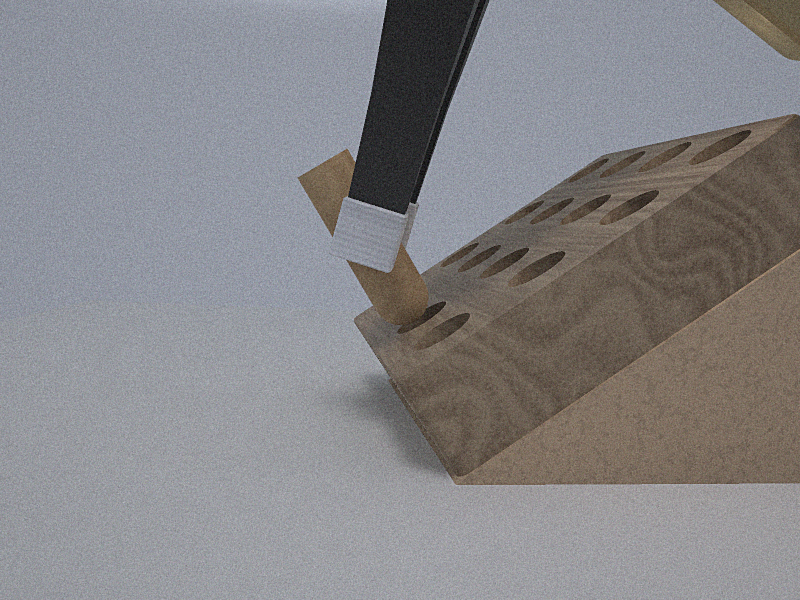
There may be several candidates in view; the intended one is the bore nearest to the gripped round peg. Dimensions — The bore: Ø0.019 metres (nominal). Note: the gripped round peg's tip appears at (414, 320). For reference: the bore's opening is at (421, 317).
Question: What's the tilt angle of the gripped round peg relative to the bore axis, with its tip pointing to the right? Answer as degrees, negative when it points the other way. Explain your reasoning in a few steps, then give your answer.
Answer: Tip at (414, 320)
50 mm back along its center line: (337, 189)
If it were straight, that would be at (332, 192)
The difference has a component of 6.1 px to the right
At about 3.11 px/mm, that's 6.1 / 3.11 = 2.0 mm
Its tail end leans asin(2.0 / 50) = 2° that way, so its tip points to the left
Final answer: -2

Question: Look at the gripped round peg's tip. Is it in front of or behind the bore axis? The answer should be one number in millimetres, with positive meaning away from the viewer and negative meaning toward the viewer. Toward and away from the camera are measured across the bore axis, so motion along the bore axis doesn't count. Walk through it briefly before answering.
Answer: Tip at (414, 320), bore at (421, 317)
Gap along the axis ≈ 0.3 mm
Pushed straight in, it lands at (414, 321)
Its miss has a component of 0.7 px away from the viewer
Scale that way ≈ 0.6 px/mm
Offset = 0.7 / 0.6 = 1.2 mm
Final answer: 1.2

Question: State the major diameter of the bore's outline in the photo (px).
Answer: 57

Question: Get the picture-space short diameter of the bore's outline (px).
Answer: 11

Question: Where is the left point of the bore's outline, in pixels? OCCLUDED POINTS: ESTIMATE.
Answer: (397, 332)

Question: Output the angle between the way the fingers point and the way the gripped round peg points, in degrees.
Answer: 46

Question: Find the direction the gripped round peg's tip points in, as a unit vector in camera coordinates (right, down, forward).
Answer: [0.50, 0.85, 0.18]
